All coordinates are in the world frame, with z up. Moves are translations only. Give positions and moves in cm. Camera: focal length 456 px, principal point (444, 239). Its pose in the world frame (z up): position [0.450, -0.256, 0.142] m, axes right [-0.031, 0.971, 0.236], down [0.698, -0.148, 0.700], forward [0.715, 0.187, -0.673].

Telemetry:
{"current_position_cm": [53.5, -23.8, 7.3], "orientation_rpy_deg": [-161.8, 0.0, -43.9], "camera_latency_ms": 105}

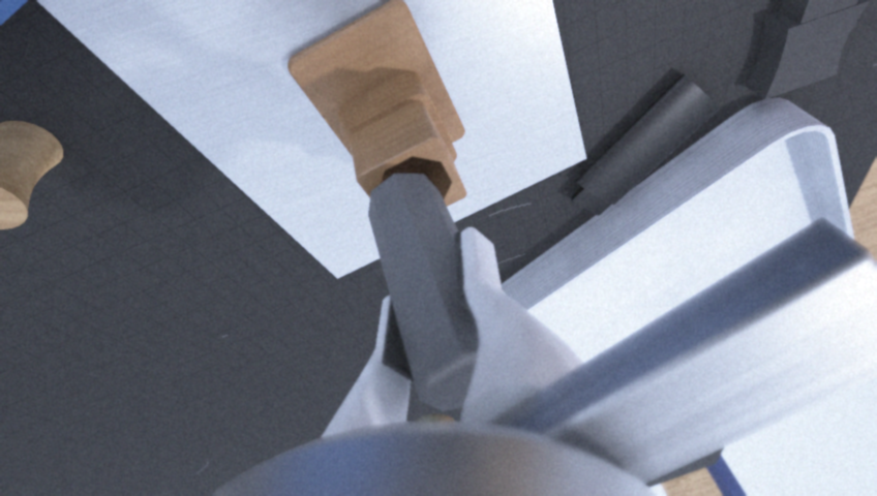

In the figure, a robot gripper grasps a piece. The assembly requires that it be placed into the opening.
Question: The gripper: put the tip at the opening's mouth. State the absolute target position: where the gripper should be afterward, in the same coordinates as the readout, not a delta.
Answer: [53.3, -23.4, 7.0]
